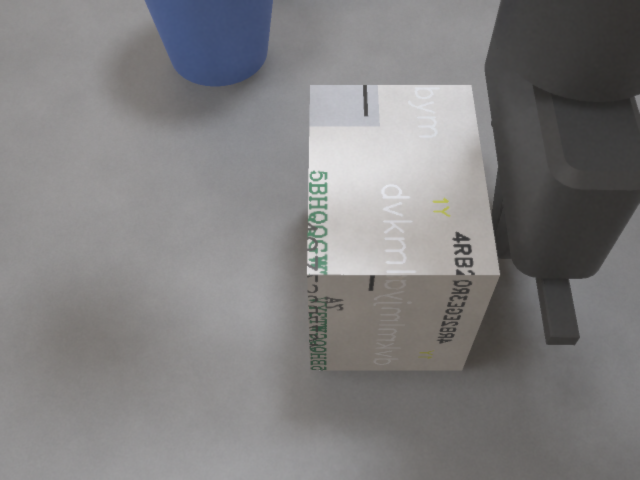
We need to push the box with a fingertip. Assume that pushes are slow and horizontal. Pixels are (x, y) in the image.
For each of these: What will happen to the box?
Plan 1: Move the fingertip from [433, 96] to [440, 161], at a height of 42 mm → It slides, and turns clockwise by about 15° (seen from above).
